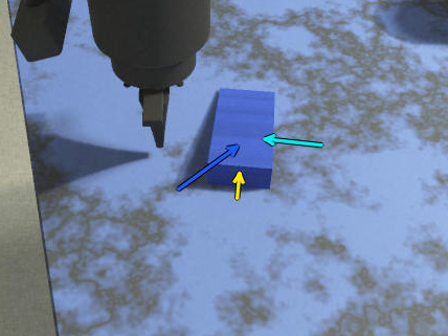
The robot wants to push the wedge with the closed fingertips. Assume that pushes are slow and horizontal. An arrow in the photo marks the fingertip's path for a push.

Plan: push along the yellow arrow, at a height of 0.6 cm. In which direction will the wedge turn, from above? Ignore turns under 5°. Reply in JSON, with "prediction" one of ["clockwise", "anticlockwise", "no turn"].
{"prediction": "no turn"}
